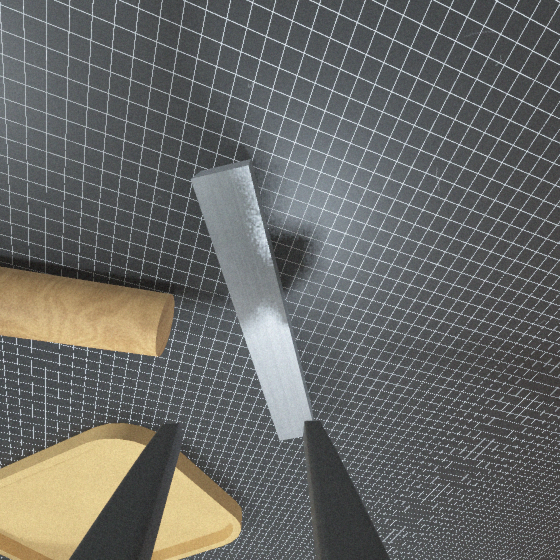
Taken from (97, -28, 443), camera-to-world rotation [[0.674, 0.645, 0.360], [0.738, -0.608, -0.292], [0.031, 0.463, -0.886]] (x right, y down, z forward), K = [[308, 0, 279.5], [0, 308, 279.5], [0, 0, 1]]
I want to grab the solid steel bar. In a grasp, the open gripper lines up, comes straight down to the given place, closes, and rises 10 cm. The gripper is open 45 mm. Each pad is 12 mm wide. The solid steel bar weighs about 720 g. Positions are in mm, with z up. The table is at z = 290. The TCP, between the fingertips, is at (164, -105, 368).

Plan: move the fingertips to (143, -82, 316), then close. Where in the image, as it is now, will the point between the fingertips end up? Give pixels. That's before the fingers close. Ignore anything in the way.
(252, 287)

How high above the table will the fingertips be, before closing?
26 mm

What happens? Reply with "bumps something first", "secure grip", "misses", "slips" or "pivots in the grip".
misses
